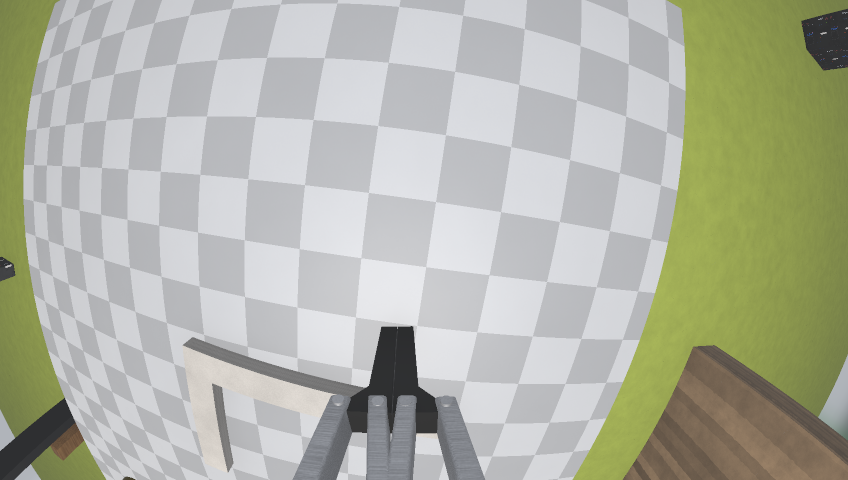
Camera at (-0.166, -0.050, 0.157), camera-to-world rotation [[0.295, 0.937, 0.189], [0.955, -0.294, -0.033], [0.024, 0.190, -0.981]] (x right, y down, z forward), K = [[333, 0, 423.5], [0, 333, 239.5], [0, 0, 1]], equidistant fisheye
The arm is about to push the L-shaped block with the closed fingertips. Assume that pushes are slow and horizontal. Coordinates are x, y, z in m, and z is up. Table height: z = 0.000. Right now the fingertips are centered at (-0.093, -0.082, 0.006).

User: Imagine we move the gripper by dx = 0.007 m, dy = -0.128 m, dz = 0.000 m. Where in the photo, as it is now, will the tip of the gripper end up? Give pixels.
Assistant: (214, 386)

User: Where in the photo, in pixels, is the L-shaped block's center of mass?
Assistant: (269, 408)

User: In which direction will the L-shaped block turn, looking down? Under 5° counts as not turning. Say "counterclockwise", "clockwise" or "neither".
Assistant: counterclockwise
